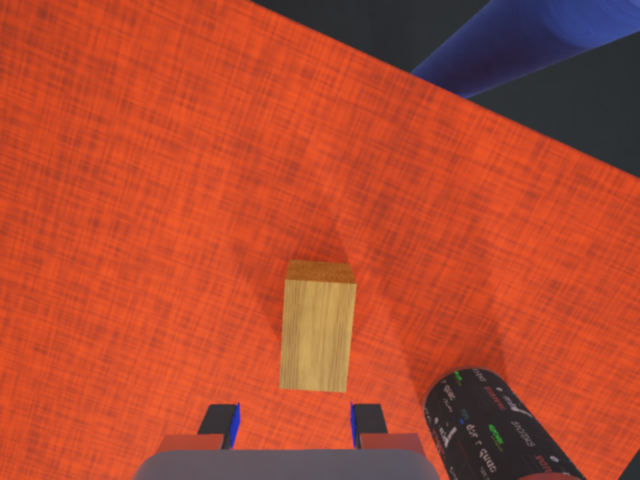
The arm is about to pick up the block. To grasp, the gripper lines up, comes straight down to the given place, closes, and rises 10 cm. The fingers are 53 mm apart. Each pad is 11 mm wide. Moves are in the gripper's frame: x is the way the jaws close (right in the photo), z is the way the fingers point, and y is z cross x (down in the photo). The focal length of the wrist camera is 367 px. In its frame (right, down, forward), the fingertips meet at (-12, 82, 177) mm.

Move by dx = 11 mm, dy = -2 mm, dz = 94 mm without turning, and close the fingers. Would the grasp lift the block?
Yes
